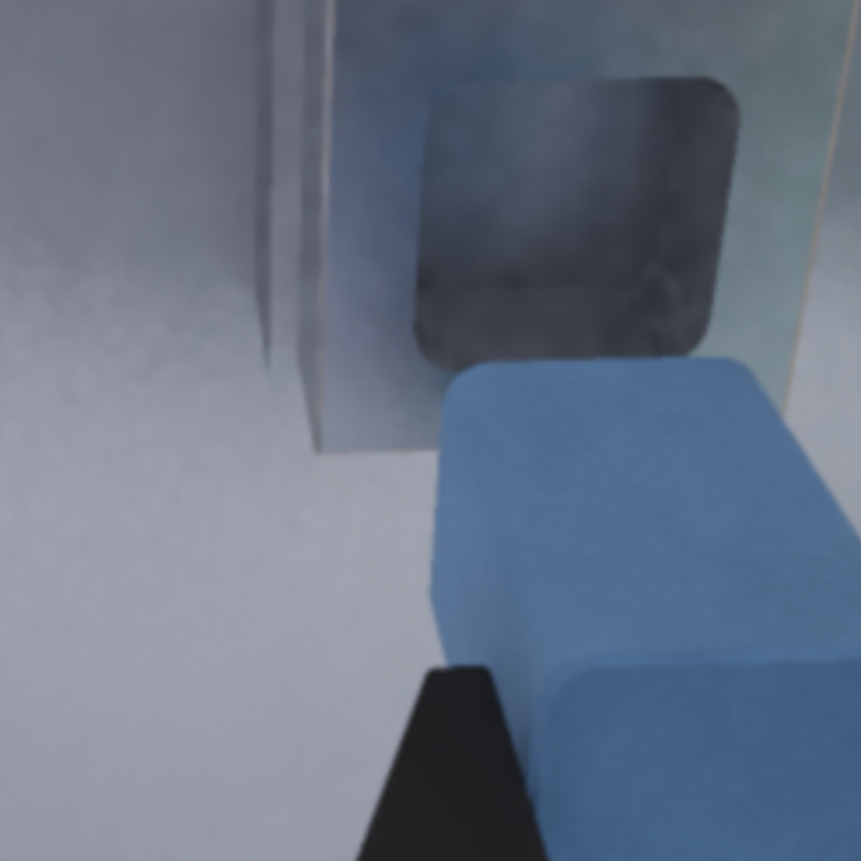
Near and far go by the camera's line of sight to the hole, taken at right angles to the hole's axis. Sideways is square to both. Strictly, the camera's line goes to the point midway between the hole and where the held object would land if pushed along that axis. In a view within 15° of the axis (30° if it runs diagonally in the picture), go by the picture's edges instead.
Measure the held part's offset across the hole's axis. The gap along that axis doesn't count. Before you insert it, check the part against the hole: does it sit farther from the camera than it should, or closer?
Farther
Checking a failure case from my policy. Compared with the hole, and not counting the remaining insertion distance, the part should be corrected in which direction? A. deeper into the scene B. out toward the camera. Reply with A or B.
B
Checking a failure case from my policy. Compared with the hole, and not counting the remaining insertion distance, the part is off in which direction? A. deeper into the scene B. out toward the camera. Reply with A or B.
A
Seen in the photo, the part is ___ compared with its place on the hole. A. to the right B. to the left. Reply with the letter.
B
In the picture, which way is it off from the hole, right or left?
left
